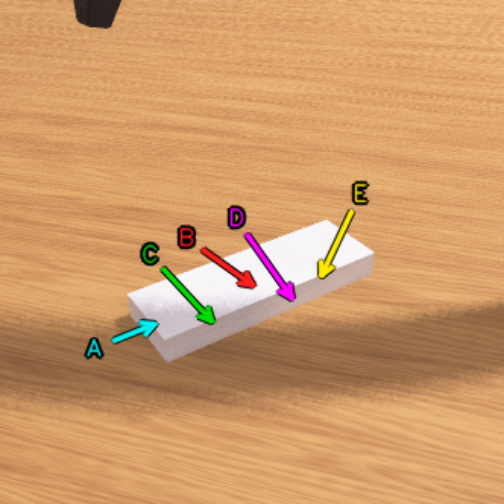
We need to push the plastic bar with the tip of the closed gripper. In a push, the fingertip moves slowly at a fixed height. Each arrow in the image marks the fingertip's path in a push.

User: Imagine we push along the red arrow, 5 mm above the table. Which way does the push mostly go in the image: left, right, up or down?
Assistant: right

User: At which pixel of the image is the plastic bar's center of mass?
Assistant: [255, 283]

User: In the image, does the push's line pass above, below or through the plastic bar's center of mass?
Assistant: Through it

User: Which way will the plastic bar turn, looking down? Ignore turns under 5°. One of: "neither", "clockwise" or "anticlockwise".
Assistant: neither
